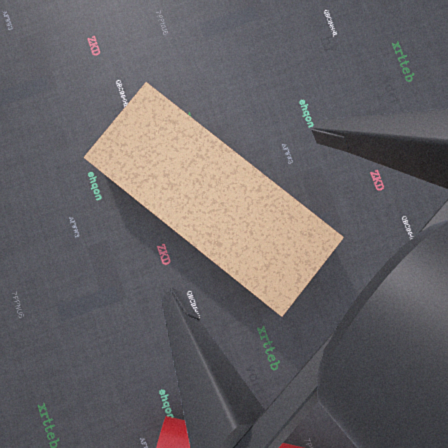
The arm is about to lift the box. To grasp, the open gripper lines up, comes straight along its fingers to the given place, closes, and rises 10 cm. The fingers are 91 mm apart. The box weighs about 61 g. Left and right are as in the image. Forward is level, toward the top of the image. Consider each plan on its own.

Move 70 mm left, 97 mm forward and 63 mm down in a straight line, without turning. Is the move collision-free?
No

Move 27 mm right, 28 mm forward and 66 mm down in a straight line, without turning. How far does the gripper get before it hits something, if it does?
About 55 mm
